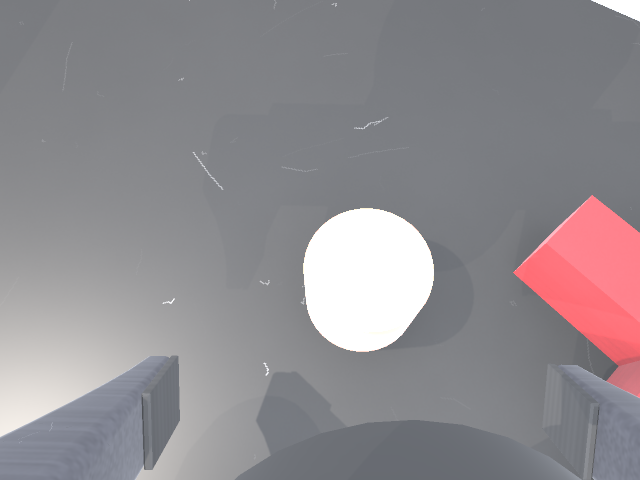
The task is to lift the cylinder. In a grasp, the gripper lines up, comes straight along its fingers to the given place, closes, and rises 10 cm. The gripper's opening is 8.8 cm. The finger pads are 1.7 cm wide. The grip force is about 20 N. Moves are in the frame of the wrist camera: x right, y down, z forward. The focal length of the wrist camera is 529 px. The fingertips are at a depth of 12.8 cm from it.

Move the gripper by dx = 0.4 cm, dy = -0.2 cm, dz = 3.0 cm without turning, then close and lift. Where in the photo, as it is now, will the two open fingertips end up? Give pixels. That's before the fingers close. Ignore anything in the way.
(219, 352) and (515, 358)

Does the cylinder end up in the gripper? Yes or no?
No
